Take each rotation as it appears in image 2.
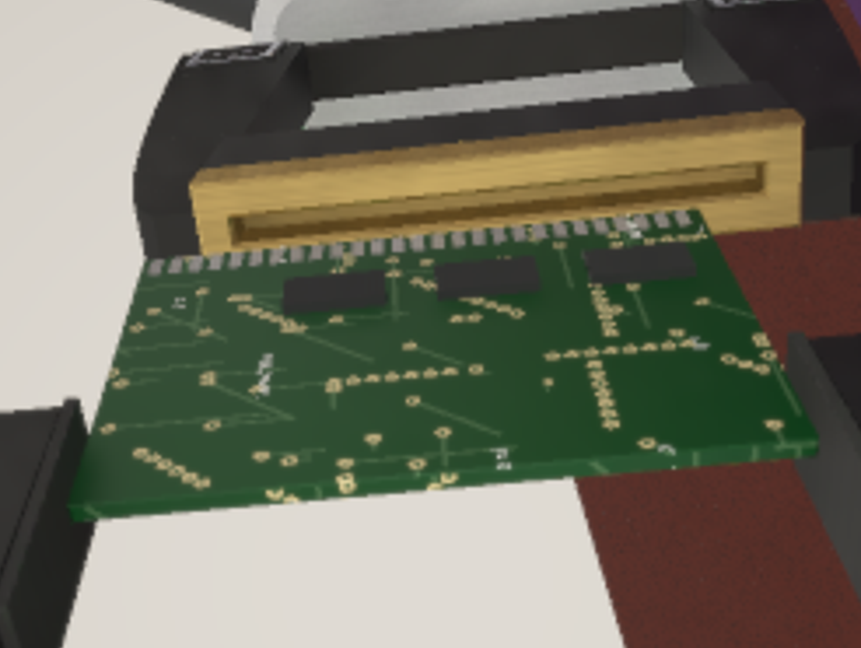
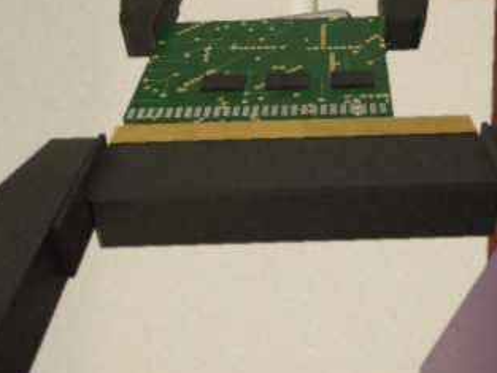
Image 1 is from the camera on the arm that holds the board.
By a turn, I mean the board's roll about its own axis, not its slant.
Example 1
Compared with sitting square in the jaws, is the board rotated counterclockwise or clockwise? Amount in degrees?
0°
